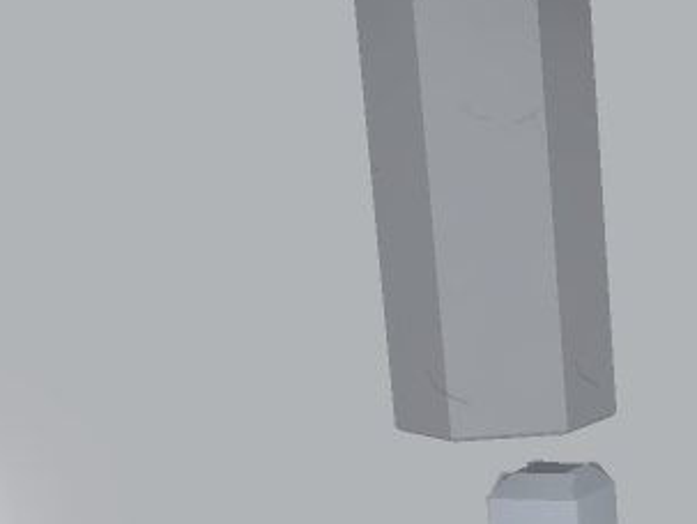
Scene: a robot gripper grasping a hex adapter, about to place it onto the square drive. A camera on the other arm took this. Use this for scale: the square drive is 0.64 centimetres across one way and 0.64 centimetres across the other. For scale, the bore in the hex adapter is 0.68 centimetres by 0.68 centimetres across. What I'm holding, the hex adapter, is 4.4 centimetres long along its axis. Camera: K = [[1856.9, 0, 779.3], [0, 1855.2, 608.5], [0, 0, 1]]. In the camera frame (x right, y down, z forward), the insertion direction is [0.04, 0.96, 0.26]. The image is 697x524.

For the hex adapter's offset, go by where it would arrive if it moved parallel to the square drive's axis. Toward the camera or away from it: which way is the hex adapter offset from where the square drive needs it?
Away
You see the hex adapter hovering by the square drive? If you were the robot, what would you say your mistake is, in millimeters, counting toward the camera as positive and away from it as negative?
-2.0 mm
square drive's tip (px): (550,467)
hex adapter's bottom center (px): (507,423)
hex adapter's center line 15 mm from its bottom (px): (488,183)
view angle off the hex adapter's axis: 81.0 deg
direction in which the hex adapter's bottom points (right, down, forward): [0.04, 0.96, 0.26]
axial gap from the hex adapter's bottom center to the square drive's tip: 2.7 mm
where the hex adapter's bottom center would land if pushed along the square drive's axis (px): (510,464)
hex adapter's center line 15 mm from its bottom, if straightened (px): (488,183)
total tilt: 0.0 deg
